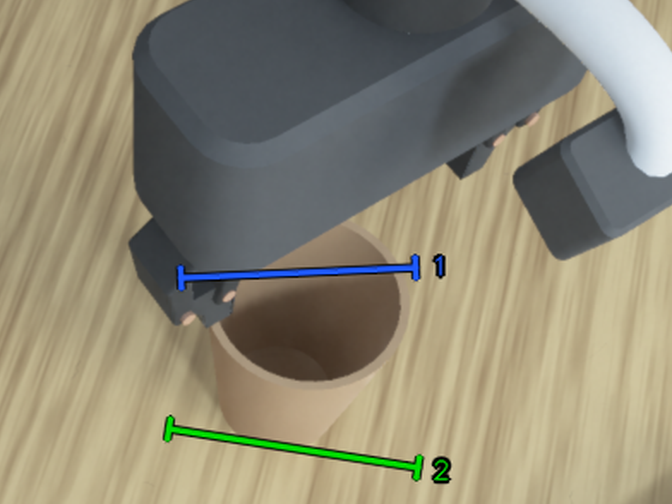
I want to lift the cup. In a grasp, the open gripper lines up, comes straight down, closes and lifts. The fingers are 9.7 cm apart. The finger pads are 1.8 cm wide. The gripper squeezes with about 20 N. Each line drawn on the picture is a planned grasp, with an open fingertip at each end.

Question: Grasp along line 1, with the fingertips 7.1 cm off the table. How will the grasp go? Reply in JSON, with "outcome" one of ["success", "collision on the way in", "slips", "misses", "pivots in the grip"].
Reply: {"outcome": "success"}
